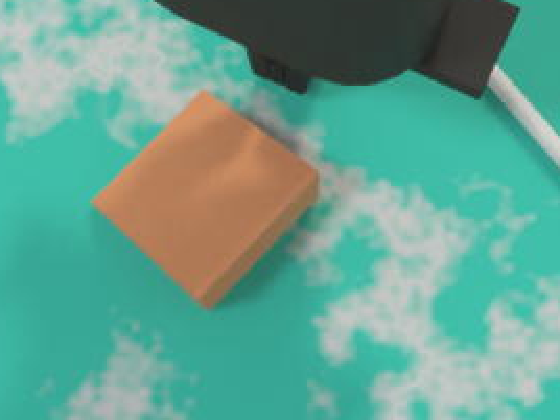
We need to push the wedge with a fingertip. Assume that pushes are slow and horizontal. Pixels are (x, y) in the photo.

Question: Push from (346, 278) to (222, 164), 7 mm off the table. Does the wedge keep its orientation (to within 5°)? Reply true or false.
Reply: false
